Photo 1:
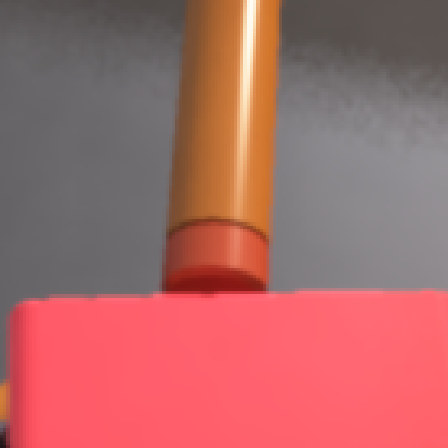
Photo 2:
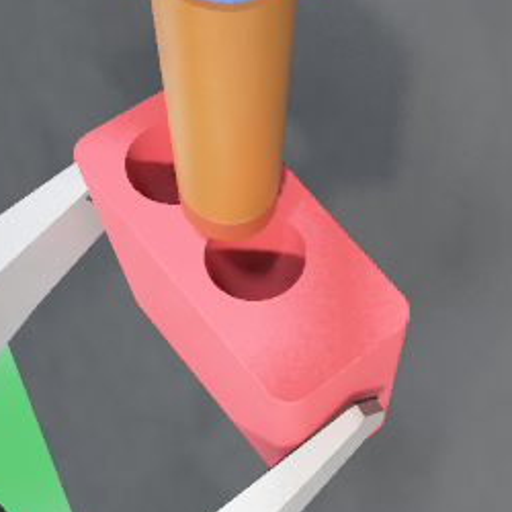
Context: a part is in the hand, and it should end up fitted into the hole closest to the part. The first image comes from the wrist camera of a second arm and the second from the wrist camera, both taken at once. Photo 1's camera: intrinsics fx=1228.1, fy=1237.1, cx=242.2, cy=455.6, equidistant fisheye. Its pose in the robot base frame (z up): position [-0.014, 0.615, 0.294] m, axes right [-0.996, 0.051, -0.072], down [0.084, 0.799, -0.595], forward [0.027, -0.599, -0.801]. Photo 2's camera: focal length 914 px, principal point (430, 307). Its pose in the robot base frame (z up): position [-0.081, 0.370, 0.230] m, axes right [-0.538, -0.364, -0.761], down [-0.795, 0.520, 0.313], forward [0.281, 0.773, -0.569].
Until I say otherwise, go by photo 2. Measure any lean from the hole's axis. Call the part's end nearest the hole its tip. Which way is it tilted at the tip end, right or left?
left

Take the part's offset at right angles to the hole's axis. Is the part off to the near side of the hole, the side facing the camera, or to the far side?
far

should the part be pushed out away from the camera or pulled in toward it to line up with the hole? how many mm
pulled in toward the camera, 7.4 mm

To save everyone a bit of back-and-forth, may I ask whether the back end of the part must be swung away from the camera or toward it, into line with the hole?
Away
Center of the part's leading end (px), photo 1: (214, 297)
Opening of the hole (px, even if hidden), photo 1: (272, 334)
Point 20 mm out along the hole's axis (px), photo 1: (261, 214)
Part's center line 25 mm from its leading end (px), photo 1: (223, 155)
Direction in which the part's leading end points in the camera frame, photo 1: [-0.05, 0.94, -0.34]
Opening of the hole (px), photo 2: (255, 255)
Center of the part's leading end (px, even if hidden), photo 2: (229, 199)
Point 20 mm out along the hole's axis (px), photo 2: (247, 194)
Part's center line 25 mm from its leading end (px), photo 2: (227, 122)
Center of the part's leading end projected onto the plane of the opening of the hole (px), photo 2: (232, 219)
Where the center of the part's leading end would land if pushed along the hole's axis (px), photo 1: (217, 339)

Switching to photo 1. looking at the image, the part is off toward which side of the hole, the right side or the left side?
the left side

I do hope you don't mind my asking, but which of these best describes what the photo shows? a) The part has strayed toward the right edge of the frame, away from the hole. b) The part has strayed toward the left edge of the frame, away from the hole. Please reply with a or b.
b
